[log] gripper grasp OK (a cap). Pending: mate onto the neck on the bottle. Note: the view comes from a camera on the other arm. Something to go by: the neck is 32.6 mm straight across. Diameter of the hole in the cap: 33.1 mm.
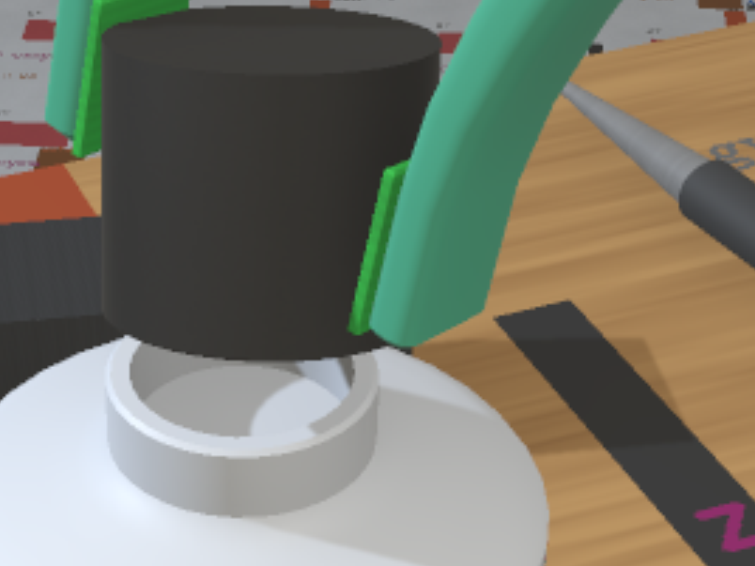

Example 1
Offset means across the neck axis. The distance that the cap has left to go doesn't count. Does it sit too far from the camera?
No.

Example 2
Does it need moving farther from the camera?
Yes.

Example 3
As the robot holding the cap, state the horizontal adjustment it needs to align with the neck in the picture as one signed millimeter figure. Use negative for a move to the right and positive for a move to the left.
+2.5 mm

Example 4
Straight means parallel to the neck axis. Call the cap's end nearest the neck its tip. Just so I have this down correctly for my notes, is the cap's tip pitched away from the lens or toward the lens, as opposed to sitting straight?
Toward

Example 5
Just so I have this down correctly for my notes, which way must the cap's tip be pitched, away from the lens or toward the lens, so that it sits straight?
Away
